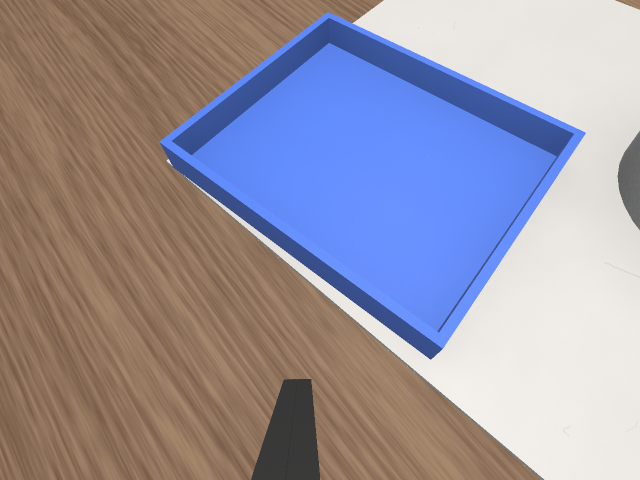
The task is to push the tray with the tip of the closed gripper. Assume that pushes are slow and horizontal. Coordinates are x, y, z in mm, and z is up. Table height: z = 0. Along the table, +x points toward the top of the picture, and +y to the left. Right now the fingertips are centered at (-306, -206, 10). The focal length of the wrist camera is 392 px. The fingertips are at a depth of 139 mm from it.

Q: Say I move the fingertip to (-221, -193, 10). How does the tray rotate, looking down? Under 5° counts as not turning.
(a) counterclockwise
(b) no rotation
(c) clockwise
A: c
